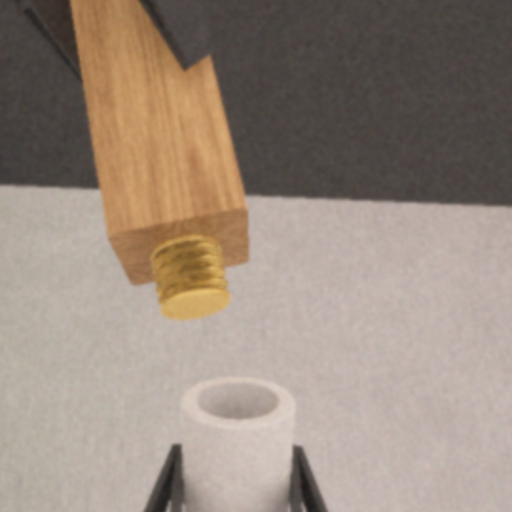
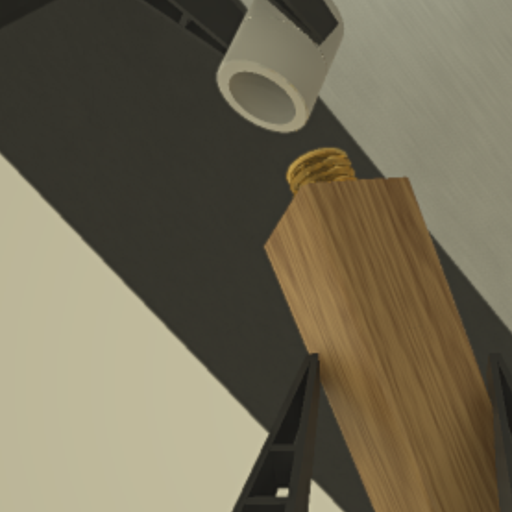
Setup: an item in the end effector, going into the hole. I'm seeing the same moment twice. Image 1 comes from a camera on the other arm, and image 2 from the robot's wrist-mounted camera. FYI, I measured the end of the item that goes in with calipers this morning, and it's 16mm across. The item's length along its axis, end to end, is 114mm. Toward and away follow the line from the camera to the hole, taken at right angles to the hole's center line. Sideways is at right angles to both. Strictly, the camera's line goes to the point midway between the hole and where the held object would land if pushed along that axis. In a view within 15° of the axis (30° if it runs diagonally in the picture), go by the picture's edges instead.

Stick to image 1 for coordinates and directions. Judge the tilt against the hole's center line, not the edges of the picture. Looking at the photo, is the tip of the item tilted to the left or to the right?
To the right.
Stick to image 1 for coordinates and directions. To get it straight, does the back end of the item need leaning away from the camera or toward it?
Toward the camera
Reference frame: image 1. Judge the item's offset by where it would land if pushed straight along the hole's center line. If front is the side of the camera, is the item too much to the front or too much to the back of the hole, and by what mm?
Too much to the back, 16.9 mm.
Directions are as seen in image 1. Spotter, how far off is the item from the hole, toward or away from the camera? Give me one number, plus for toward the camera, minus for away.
-16.9 mm
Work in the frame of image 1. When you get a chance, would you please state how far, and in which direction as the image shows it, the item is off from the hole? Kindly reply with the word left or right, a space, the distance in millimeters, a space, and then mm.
left 8.7 mm
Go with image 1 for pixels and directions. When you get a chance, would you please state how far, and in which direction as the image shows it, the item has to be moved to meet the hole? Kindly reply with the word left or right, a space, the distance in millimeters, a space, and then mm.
right 8.7 mm
